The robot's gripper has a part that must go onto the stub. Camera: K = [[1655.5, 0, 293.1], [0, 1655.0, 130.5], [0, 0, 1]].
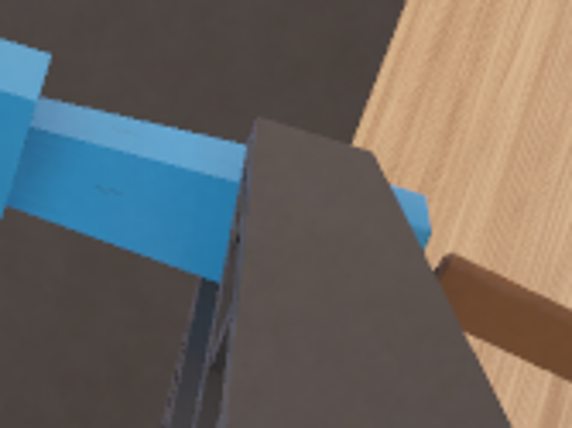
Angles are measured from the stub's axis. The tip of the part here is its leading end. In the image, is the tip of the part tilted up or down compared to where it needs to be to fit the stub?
up
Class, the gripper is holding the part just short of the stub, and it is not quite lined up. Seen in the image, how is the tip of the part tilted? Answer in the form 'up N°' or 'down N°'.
up 8.7°
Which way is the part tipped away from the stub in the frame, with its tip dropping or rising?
rising
